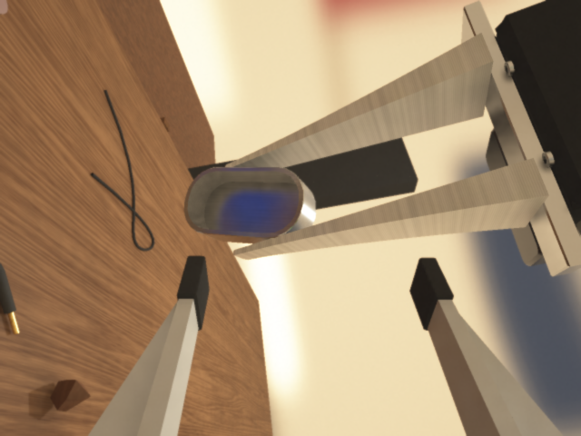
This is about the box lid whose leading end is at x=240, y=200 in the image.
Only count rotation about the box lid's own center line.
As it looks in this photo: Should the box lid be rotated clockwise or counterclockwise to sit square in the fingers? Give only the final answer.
counterclockwise
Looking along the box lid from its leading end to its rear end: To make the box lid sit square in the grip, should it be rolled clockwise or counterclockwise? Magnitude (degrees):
counterclockwise, 18 degrees
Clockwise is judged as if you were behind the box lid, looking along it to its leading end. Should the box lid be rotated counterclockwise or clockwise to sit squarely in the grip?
clockwise
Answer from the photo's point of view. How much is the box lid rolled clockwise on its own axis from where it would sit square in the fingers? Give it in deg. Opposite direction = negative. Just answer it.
18
